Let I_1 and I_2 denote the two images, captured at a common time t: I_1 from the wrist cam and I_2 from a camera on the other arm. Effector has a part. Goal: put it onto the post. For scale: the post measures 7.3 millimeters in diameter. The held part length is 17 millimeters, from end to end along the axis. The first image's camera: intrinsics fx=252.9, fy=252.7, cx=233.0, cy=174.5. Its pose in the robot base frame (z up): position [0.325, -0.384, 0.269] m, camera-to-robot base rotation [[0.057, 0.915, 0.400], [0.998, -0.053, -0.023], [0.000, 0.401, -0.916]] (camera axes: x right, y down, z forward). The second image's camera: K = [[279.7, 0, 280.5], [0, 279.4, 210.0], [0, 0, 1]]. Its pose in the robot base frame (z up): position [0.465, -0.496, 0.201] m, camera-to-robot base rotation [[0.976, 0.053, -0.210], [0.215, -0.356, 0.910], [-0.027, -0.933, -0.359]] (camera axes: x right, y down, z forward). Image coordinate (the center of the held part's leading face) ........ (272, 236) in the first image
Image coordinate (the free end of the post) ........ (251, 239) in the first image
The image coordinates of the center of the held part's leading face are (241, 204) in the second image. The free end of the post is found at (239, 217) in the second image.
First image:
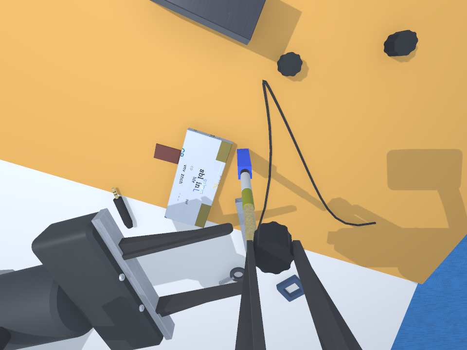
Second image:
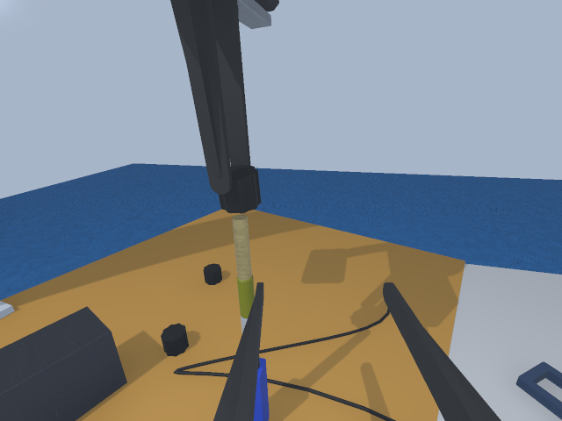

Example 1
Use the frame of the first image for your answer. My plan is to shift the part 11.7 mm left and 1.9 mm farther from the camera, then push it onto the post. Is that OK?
No. Swing the part's back end 8° right, pivoting on its leading end. Then make that move, and guide it straight on.
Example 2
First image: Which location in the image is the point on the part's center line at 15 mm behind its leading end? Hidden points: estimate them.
(272, 255)
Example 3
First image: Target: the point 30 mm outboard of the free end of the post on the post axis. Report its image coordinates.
(256, 280)
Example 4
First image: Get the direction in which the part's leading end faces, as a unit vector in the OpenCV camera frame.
[0.15, -0.41, 0.90]
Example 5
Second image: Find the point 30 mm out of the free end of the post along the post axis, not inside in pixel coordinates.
(234, 154)
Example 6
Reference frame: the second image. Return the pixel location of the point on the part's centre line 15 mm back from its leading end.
(237, 177)
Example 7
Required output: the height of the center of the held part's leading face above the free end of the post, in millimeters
2.6 mm
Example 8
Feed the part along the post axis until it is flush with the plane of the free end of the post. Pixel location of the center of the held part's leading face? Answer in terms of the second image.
(241, 208)
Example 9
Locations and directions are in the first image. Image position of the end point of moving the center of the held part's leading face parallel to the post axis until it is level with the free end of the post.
(271, 233)
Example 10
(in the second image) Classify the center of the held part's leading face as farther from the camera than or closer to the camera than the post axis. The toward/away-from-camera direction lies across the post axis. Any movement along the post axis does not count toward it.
farther
